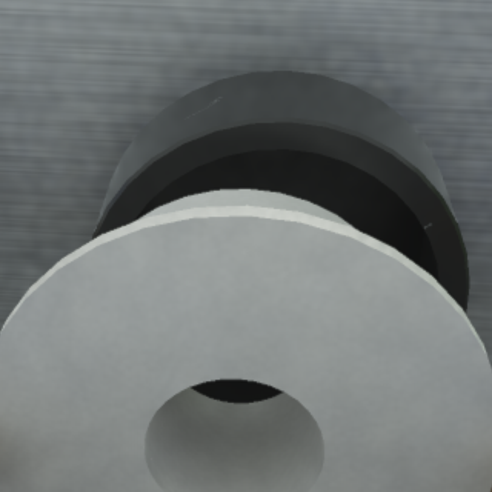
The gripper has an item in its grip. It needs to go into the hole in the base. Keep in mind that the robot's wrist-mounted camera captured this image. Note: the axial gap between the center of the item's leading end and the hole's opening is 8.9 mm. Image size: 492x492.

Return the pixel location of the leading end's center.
(239, 341)

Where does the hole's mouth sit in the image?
(272, 303)

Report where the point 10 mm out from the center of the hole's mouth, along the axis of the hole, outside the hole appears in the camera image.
(272, 348)

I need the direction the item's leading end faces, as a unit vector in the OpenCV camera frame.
[0.10, -0.56, 0.82]

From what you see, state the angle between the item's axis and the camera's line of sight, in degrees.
32°

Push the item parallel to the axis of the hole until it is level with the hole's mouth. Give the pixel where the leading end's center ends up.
(241, 301)

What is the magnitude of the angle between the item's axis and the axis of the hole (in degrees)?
1°
